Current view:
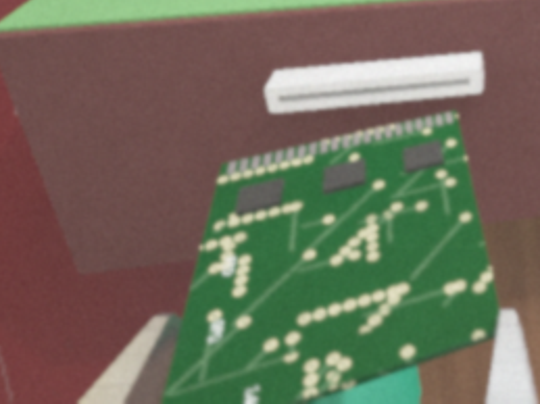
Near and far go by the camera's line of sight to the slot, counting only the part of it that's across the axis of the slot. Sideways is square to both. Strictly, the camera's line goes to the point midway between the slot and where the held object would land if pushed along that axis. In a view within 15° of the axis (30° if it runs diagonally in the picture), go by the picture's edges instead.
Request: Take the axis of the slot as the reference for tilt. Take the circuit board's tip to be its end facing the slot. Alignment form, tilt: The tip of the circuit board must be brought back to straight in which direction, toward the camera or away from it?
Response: The tip must be brought back 5.1° toward the camera.
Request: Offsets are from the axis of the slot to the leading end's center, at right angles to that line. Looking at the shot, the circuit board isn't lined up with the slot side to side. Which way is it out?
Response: Left
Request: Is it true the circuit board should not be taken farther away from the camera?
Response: No
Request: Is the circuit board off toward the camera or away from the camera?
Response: toward the camera
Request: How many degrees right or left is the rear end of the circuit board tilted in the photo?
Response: 11.4° right.
